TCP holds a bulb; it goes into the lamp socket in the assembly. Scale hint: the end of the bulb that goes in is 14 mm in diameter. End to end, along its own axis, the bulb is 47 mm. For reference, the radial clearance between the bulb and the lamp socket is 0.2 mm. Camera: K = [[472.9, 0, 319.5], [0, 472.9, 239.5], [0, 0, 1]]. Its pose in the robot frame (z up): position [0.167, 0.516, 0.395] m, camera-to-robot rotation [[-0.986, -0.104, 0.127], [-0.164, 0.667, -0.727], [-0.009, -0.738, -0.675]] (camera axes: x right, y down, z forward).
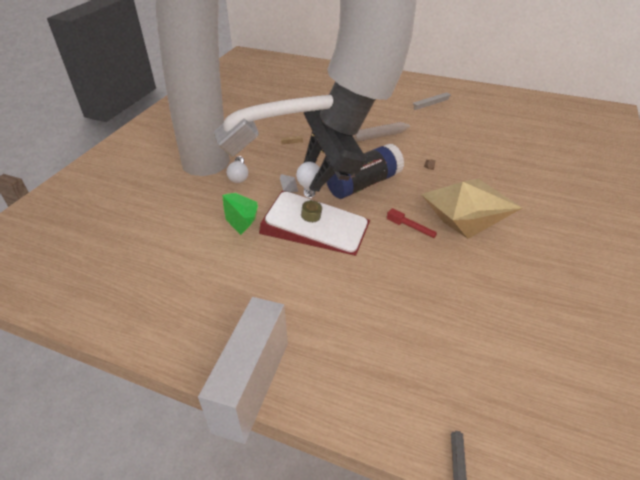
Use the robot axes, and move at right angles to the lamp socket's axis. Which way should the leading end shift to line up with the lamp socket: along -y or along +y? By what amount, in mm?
+y, 10.6 mm
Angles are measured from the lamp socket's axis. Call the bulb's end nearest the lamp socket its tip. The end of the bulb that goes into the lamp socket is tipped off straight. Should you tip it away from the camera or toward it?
toward
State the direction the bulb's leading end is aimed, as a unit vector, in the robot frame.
[0.02, -0.12, -0.99]
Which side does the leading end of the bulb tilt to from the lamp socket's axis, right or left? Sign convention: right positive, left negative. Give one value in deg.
+7.9
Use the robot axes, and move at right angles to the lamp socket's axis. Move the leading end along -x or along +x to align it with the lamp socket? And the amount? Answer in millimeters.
-x, 6.3 mm
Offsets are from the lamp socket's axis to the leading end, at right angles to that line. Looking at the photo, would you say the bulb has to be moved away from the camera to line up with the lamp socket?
No
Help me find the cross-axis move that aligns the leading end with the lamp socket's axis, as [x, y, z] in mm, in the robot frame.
[-6.3, 10.6, -1.2]
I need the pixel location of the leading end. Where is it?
(309, 194)
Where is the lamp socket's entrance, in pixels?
(312, 206)
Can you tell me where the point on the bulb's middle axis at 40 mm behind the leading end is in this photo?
(309, 169)
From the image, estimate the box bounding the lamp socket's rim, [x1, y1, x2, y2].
[306, 202, 318, 210]
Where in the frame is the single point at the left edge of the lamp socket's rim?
(306, 205)
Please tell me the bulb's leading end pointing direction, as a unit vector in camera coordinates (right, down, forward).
[0.01, 0.65, 0.76]
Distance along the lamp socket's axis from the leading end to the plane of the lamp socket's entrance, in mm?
10.1 mm
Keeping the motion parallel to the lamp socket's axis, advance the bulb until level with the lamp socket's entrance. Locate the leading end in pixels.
(308, 200)
